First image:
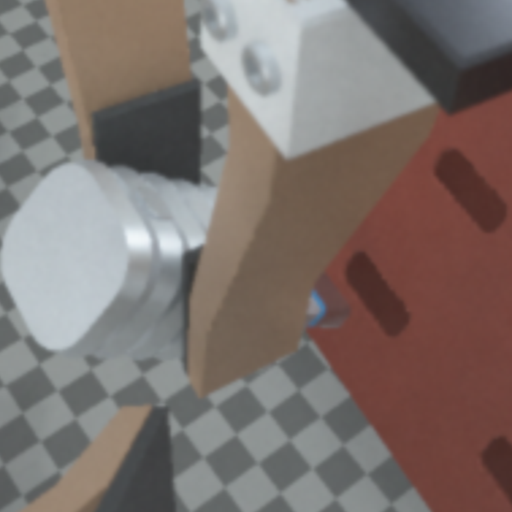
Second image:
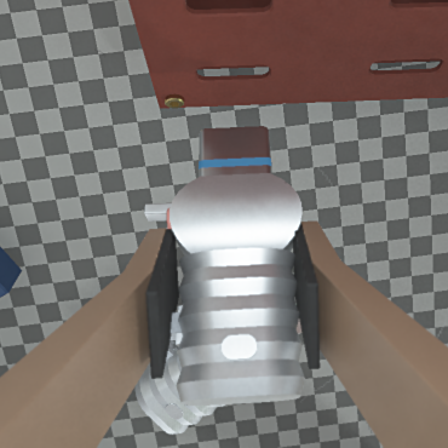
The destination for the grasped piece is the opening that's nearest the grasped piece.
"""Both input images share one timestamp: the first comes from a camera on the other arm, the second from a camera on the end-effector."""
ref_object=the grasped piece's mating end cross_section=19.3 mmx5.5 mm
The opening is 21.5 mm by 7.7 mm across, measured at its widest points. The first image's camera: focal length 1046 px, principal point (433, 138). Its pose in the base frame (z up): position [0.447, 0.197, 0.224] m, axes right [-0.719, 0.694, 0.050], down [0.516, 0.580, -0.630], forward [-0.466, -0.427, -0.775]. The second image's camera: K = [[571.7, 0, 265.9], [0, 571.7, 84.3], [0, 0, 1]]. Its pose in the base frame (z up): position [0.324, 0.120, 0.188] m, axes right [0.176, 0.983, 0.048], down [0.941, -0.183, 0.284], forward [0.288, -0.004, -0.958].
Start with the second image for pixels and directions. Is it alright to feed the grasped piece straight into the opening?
Yes. It's lined up and straight, so push it straight in.
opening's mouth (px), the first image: (373, 293)
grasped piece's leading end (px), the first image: (321, 286)
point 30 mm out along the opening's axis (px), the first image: (288, 282)
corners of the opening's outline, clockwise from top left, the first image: (358, 246), (412, 317), (389, 342), (336, 270)
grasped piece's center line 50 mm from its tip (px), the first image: (138, 264)
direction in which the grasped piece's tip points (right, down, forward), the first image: [0.50, 0.19, 0.84]
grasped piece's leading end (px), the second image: (234, 131)
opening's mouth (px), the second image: (233, 74)
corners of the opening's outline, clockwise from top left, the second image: (195, 68), (269, 65), (269, 79), (197, 82)
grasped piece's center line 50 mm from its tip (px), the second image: (239, 323)
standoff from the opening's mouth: 19.2 mm
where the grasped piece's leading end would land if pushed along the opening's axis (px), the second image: (232, 74)
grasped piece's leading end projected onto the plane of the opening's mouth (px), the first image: (373, 293)
